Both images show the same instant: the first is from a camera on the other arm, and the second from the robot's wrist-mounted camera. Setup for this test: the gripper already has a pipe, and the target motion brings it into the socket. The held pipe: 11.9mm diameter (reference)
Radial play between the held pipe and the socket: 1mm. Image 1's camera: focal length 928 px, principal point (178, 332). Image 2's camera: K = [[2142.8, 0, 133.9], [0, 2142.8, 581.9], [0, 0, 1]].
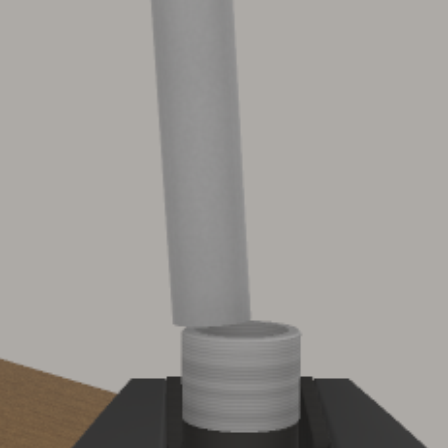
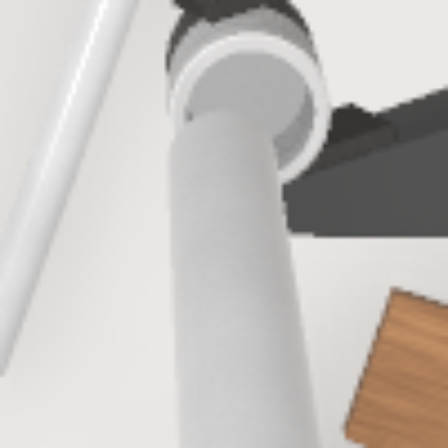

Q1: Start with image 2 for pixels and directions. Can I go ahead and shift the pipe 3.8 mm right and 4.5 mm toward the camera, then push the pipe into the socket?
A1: No. Swing the pipe's rear end 3.9° toward the camera, pivoting on its tip. Then make that move, and guide it straight in.
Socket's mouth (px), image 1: (241, 329)
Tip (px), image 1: (211, 320)
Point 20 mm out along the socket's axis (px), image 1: (242, 192)
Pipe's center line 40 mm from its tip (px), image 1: (195, 49)
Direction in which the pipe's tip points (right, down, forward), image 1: [0.07, 0.99, 0.15]
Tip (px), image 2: (221, 162)
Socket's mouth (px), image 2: (250, 115)
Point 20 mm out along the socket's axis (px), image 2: (260, 170)
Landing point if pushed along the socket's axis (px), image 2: (221, 161)
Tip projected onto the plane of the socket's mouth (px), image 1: (211, 324)
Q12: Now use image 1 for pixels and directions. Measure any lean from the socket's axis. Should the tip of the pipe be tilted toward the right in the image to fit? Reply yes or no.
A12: no
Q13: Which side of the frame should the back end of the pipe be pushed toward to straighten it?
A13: Right
